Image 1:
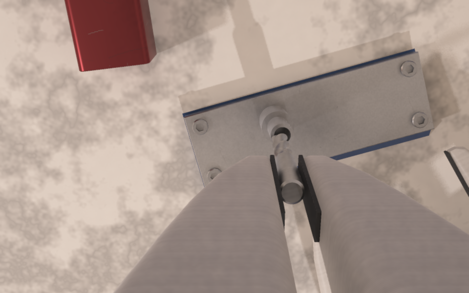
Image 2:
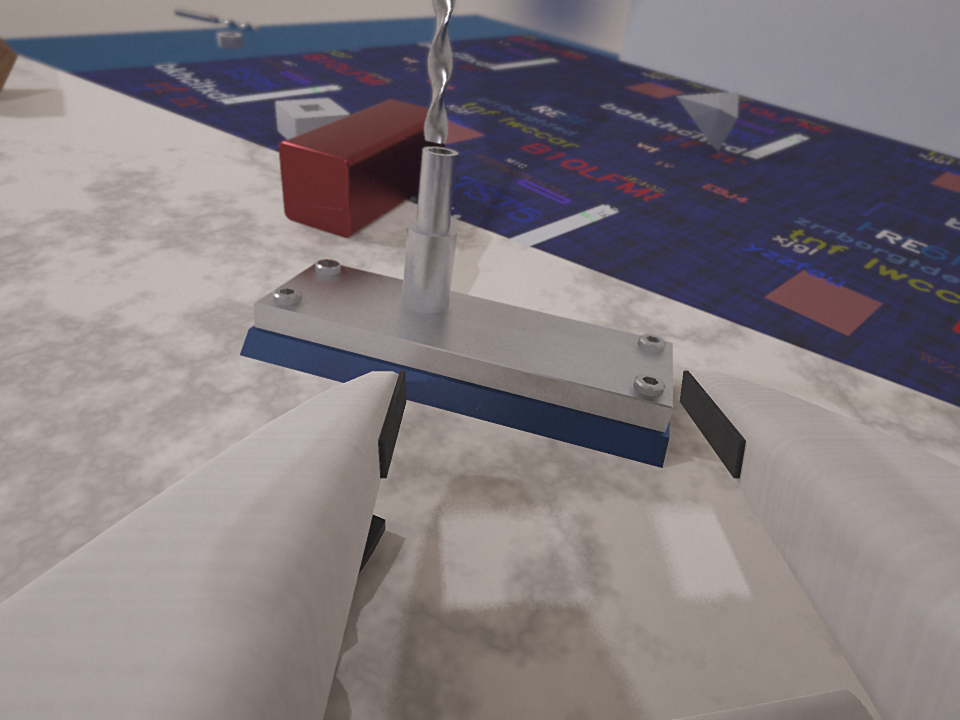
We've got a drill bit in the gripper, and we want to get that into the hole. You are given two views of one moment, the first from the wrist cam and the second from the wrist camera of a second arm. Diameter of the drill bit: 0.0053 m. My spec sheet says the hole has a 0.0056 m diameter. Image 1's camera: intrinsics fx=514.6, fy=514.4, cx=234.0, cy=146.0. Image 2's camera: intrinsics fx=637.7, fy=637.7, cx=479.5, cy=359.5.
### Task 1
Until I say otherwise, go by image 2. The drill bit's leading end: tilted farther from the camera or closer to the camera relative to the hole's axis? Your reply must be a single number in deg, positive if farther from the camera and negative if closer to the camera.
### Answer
-2

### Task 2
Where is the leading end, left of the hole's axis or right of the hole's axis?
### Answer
left

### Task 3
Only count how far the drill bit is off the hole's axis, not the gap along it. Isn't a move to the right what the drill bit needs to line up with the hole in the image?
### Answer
Yes

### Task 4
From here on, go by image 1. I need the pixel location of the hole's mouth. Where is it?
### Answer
(282, 135)

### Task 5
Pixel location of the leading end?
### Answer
(279, 138)

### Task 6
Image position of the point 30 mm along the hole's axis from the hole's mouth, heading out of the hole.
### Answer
(292, 152)

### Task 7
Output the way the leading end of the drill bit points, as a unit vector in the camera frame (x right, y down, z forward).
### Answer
[0.05, -0.18, 0.98]

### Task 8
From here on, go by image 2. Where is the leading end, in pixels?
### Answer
(435, 141)

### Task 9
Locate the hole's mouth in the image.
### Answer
(440, 151)

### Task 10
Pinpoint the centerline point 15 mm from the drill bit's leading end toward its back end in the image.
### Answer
(439, 67)

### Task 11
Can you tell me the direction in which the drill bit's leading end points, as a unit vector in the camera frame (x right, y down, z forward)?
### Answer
[-0.10, 0.88, 0.46]

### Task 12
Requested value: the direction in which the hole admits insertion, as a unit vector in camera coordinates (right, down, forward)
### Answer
[-0.13, 0.86, 0.49]

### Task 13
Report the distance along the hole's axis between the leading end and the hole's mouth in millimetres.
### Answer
2.0 mm

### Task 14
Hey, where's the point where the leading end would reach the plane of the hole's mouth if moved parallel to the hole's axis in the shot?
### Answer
(434, 150)

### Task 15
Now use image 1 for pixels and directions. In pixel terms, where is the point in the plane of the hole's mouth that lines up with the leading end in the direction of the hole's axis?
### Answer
(278, 137)
